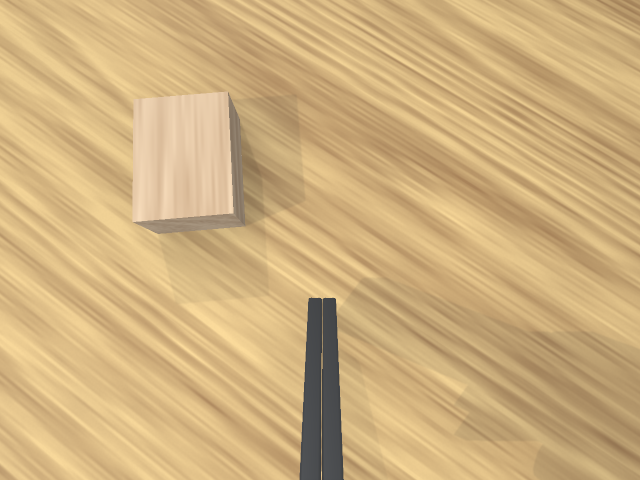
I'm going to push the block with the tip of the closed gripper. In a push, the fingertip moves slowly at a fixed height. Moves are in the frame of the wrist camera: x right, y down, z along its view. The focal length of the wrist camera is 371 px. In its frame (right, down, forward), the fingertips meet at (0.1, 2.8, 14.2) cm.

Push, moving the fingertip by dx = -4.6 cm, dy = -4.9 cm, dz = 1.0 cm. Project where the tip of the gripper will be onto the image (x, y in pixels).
(209, 188)

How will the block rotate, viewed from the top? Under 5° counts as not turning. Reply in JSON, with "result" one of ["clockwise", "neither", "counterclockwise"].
{"result": "neither"}

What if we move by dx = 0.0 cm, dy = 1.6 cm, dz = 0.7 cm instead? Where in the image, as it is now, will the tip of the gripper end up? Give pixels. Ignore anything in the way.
(322, 350)

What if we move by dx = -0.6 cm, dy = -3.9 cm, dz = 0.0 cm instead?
(306, 212)

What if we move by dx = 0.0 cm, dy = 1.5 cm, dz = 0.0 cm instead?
(322, 352)
